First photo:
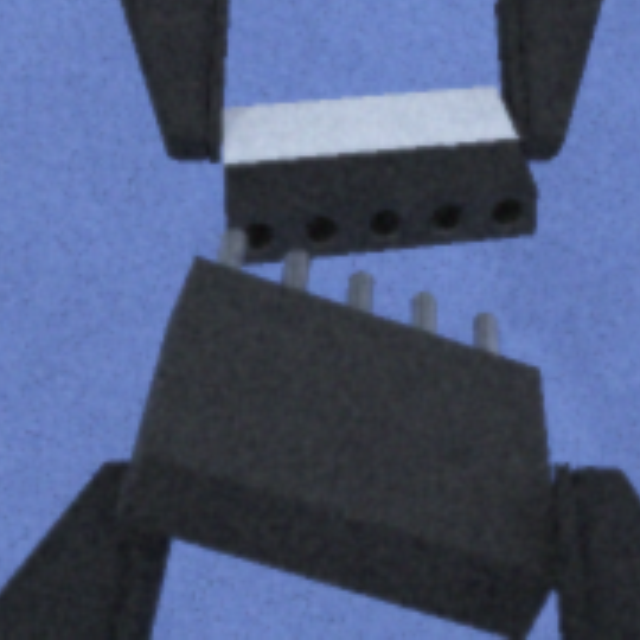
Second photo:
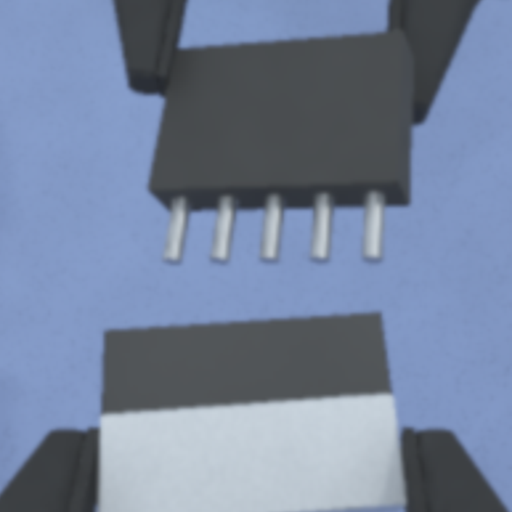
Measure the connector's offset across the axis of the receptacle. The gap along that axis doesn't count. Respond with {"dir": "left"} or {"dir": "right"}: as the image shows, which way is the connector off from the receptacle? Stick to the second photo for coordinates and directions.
{"dir": "right"}
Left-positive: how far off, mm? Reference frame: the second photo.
-4.3 mm
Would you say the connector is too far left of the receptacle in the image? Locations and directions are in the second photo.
No
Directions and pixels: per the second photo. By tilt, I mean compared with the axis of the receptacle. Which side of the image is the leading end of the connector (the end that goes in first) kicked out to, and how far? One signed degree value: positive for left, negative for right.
10°
